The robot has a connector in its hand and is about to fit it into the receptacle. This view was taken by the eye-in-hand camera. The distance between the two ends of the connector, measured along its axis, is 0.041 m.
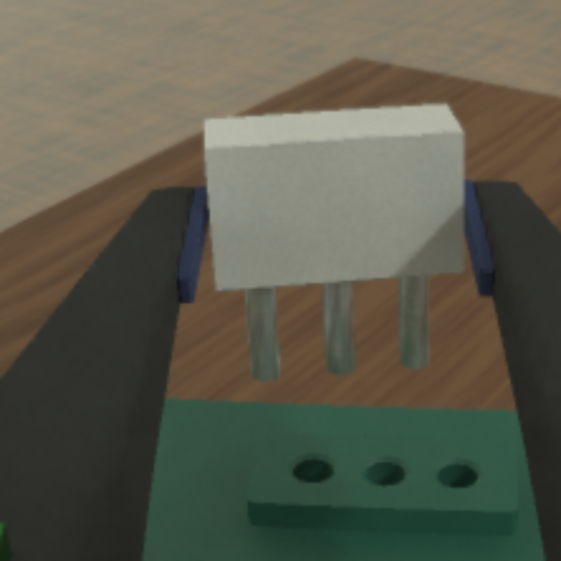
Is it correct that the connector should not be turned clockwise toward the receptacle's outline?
No
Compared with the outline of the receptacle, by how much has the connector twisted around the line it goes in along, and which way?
Anticlockwise, 11°.
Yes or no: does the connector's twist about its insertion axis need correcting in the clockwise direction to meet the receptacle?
Yes
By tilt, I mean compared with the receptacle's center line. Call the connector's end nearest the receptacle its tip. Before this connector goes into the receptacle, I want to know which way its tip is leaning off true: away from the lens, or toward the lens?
Toward the lens
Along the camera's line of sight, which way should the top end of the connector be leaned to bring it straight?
Toward the camera
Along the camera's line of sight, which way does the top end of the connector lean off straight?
Away from the camera
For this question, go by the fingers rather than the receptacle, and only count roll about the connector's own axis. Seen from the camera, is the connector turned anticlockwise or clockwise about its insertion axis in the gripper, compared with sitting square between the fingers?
Anticlockwise
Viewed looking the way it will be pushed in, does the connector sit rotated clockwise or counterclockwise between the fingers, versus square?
counterclockwise
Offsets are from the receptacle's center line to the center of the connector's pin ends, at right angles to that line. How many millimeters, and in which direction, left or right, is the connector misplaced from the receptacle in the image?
6.9 mm, left
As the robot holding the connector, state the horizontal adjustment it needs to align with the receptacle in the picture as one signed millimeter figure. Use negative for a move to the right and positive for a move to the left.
-6.9 mm
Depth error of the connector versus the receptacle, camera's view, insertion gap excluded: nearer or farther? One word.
farther
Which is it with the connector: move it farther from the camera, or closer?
Move it closer to the camera, 3.2 mm.
